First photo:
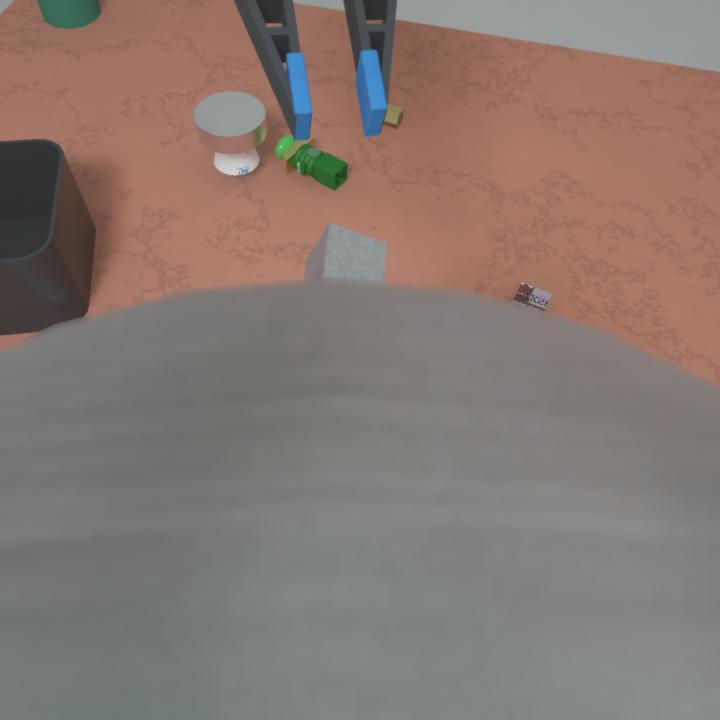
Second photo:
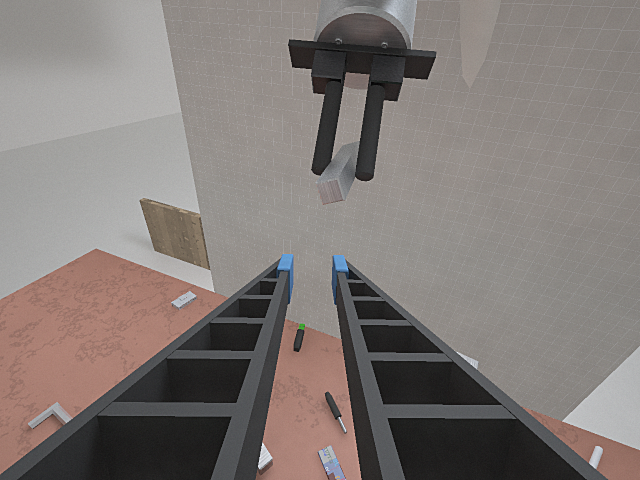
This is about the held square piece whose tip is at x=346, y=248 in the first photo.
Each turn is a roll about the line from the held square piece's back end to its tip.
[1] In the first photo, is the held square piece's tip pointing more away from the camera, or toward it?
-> away
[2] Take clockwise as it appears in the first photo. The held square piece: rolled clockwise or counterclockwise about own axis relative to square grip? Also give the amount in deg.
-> clockwise, 22.7°
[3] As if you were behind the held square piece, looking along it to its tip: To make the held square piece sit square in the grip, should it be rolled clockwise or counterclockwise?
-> counterclockwise
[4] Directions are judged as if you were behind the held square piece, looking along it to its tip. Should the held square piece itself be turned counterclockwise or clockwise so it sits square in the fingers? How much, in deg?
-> counterclockwise, 22.7°
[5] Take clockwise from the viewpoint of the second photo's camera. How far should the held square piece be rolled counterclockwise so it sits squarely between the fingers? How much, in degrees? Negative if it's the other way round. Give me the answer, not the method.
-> -22.7
